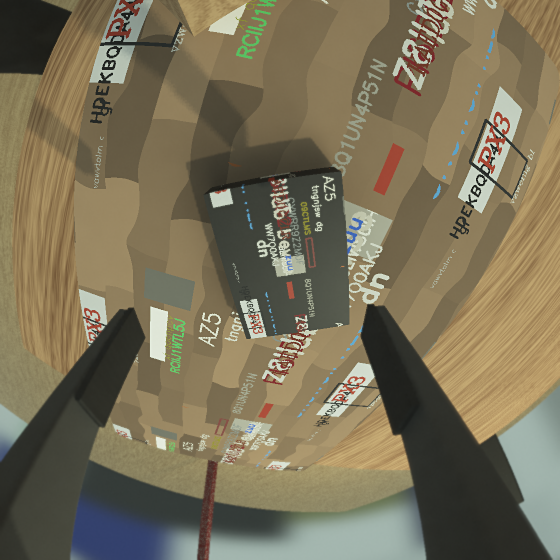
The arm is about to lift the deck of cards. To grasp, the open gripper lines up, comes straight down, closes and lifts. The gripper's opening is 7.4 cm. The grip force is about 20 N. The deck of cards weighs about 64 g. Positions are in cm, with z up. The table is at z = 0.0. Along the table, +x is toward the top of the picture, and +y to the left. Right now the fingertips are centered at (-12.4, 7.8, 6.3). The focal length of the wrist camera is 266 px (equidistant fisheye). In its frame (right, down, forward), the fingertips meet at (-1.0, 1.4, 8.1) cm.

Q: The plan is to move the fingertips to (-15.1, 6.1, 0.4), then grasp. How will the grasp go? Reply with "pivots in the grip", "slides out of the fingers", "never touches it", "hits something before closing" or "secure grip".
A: secure grip

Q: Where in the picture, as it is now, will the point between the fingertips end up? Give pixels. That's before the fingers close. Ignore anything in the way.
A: (288, 291)

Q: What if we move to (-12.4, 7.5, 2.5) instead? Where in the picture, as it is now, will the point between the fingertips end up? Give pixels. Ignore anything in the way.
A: (261, 265)
